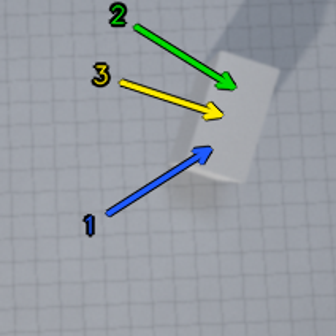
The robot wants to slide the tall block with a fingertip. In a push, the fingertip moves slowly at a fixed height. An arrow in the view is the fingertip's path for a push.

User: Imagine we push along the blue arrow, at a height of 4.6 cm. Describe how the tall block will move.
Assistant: It slides, and turns counterclockwise by about 15° (seen from above).
